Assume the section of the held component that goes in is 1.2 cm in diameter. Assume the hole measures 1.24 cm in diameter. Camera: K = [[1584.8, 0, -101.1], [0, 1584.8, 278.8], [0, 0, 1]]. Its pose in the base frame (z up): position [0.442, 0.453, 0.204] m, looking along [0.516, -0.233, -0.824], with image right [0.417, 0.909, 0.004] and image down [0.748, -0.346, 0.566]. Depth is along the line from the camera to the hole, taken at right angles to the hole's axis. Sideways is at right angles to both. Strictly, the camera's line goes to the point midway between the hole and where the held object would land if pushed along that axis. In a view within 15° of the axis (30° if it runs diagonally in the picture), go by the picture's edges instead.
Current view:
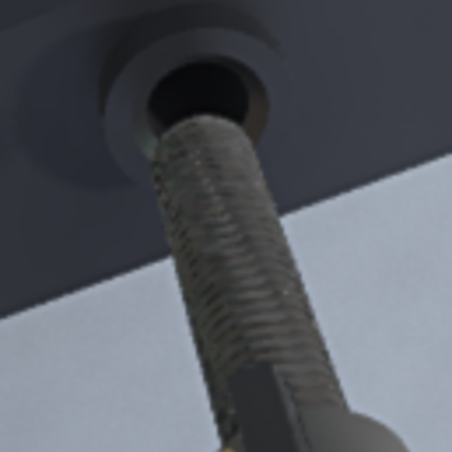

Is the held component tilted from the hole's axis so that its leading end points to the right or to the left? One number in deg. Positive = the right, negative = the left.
0
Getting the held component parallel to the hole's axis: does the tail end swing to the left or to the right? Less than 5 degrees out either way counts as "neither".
neither
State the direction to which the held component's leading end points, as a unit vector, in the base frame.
[0.00, 0.00, -1.00]
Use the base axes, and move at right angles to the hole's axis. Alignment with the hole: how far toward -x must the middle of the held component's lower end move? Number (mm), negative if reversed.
-0.6
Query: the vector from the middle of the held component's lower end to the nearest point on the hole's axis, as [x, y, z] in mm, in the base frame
[0.6, 1.5, 0.0]
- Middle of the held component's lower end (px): (200, 159)
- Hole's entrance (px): (200, 115)
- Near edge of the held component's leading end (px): (187, 118)
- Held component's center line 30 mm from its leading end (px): (248, 312)
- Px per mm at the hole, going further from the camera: 7.2
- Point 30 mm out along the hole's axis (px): (246, 254)
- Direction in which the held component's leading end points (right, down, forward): [0.00, -0.57, 0.82]
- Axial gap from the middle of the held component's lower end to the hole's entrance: 10.2 mm
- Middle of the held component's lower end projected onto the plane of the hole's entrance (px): (186, 116)
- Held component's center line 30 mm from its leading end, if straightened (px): (249, 312)
